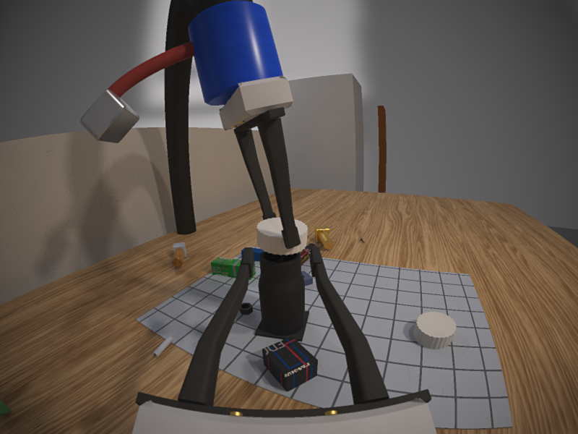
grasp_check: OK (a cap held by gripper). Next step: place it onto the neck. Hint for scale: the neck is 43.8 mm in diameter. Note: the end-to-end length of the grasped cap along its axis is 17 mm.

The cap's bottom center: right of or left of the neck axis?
right
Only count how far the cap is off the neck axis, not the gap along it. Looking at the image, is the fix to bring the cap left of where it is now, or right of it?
The fix is to bring it left.
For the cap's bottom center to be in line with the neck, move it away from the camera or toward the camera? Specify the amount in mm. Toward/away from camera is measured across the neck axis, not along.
Hard to tell from this view: probably between 0.0 mm and 12.0 mm away. A closer look or another angle would help.
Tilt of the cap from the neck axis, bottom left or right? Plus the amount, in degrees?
left, 4.0°
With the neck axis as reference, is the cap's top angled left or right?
right
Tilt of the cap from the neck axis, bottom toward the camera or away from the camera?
away
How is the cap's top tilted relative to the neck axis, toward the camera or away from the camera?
toward
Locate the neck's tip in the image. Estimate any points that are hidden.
(280, 254)
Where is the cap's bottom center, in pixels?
(281, 242)
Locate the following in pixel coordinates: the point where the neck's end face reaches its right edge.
(300, 253)
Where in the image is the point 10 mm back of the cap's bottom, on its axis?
(282, 233)
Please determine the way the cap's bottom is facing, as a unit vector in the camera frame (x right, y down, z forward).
[-0.03, 0.93, 0.36]
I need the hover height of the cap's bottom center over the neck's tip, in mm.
16.6 mm
